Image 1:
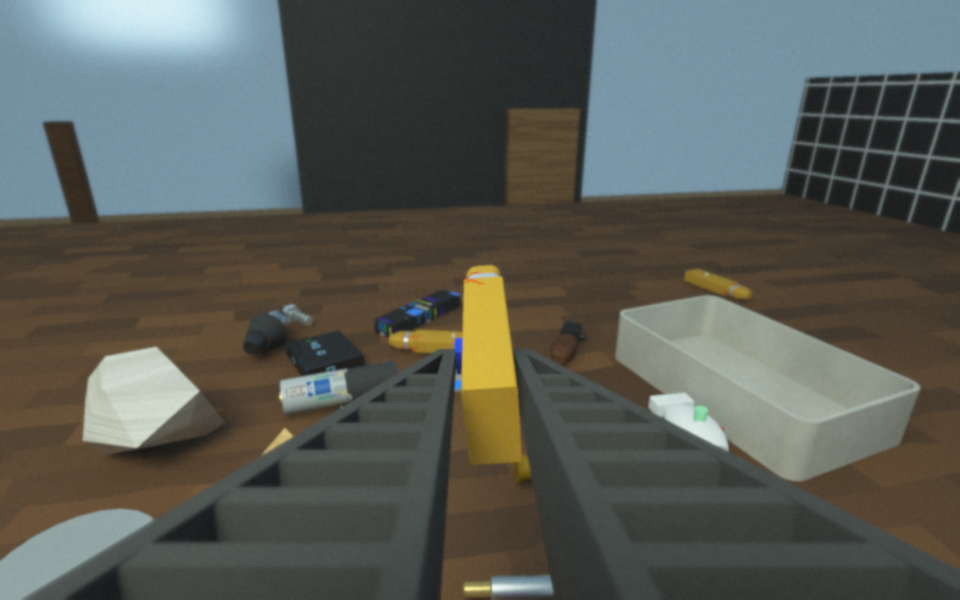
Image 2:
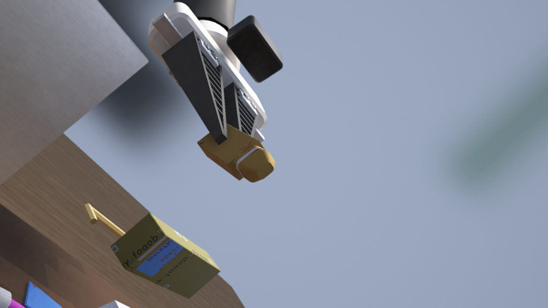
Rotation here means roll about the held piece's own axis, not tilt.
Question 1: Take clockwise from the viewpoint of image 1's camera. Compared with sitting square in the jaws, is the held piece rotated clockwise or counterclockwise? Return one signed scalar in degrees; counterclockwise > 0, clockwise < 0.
5
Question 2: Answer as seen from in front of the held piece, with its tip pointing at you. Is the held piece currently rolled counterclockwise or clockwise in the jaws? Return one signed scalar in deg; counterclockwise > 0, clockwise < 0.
-5
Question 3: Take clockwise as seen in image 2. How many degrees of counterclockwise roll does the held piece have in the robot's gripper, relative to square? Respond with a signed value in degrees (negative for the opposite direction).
-5
